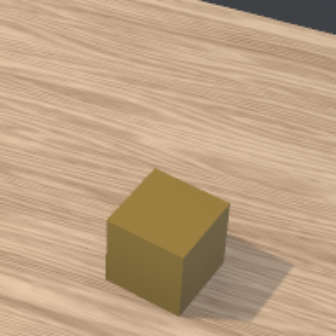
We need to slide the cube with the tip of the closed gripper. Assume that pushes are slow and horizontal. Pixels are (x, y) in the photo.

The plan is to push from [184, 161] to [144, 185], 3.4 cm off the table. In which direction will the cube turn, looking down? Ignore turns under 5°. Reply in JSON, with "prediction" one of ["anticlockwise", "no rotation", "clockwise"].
{"prediction": "anticlockwise"}
